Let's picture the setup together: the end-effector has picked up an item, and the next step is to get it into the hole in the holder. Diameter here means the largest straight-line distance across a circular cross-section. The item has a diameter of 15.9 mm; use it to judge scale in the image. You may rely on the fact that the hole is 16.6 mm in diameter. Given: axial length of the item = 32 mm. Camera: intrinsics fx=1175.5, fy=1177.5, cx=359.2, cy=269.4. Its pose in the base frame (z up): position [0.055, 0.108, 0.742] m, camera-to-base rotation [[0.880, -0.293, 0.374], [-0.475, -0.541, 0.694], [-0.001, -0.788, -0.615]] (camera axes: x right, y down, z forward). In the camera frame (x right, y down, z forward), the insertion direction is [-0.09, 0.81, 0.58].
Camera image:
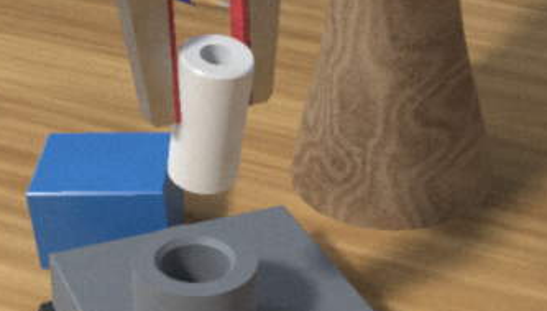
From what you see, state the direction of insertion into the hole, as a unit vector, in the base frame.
[-0.10, 0.00, -1.00]

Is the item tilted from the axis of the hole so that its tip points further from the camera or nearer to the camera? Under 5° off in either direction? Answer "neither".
Further

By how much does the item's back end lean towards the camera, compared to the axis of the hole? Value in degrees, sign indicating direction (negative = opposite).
9

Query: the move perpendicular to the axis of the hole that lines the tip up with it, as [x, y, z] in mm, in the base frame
[-1.4, 0.8, 0.1]

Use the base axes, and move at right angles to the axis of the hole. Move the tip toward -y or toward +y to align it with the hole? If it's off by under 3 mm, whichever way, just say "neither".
neither

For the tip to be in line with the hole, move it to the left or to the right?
Left

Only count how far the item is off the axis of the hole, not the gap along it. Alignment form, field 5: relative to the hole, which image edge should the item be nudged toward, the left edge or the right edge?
Left edge
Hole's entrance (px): (195, 258)
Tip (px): (203, 171)
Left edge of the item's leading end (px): (167, 168)
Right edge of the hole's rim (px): (230, 259)
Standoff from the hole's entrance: 24 mm
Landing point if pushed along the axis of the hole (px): (202, 259)
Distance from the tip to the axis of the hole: 2 mm
